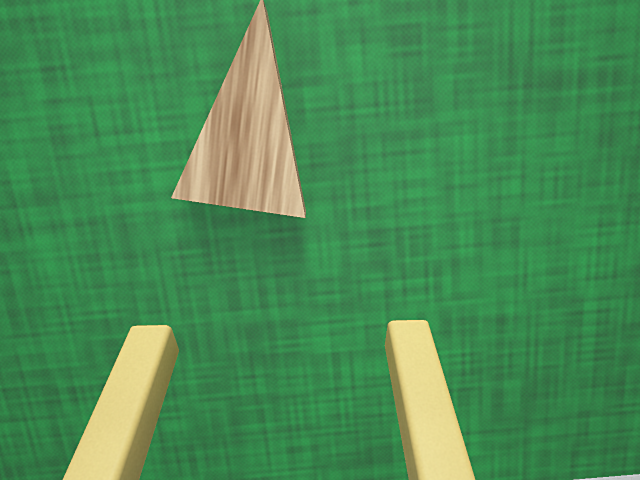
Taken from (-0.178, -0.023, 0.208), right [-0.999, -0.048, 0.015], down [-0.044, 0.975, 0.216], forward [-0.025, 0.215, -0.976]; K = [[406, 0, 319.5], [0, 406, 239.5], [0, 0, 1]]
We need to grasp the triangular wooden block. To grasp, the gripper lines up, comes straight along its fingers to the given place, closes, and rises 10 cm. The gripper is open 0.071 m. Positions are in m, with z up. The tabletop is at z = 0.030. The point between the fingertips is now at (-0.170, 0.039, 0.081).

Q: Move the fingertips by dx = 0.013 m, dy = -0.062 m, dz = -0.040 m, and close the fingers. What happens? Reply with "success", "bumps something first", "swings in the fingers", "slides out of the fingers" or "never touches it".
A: success

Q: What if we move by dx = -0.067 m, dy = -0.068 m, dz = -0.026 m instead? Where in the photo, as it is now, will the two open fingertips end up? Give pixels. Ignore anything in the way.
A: (377, 141) and (568, 138)

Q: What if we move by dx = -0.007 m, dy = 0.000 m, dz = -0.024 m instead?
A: (214, 311) and (393, 307)

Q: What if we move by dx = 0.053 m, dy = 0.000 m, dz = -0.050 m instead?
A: (96, 283) and (252, 280)
